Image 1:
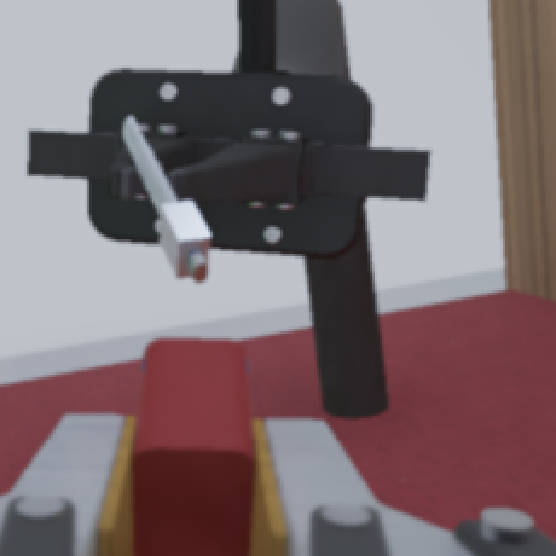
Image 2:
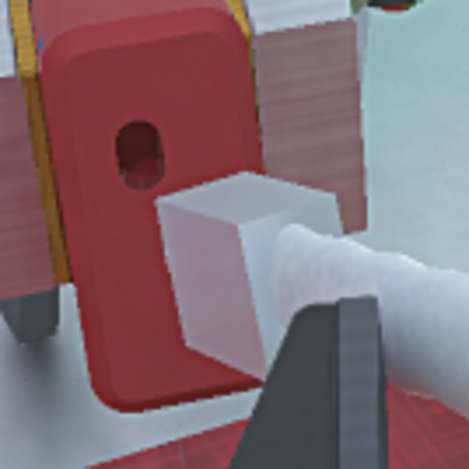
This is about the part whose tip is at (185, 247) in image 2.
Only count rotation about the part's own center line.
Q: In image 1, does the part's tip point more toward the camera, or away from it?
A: Toward
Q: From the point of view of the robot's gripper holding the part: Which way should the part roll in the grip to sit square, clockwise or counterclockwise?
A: Clockwise
